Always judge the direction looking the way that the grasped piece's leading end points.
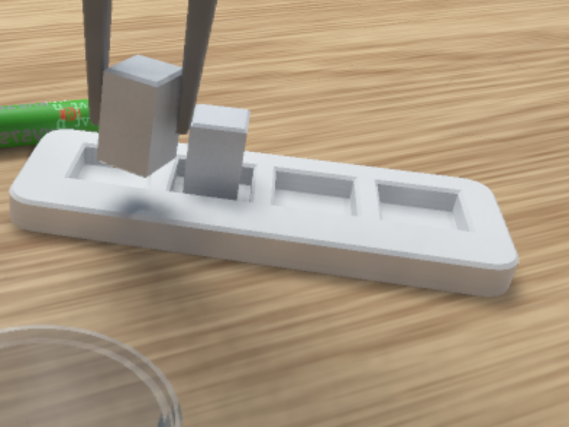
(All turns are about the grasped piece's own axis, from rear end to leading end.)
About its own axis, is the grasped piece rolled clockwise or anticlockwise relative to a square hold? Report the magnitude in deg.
clockwise, 22°
